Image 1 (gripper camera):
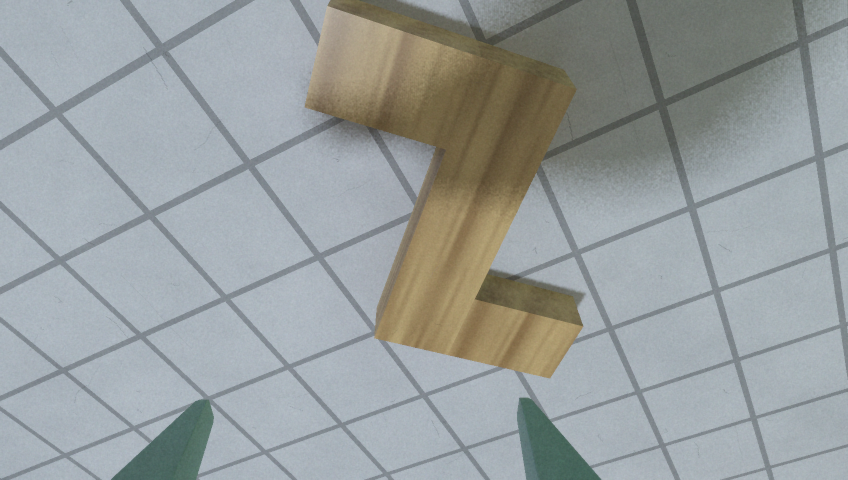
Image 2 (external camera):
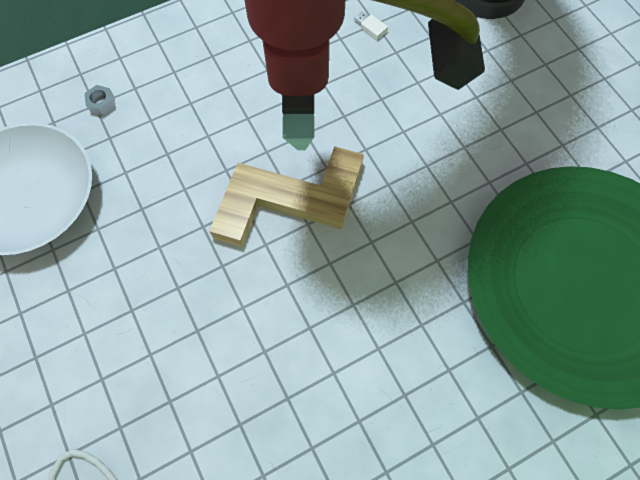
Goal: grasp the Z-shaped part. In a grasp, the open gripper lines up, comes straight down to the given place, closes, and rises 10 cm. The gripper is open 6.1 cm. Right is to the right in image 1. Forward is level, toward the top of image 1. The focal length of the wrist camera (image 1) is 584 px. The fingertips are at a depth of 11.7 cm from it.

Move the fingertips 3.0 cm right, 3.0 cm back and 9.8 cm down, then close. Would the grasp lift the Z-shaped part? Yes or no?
Yes

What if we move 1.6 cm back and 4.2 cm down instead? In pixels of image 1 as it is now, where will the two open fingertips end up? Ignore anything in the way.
[267, 326] and [490, 325]

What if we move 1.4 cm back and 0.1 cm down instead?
[226, 448] and [511, 446]
